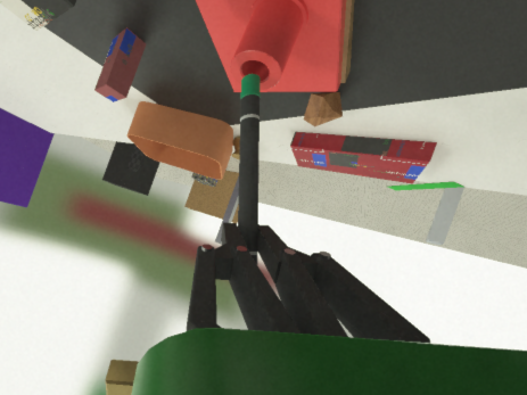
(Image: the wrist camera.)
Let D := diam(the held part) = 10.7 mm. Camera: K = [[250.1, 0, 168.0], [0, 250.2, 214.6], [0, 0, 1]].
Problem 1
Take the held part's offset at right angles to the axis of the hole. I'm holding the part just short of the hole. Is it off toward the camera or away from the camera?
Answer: It's off away from the camera.
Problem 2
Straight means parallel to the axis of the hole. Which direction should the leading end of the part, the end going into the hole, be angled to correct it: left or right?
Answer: right
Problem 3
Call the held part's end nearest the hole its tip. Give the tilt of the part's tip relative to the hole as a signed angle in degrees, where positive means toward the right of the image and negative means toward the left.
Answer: -20.3°
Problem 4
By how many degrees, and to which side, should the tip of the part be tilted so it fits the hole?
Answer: 20.3° to the right
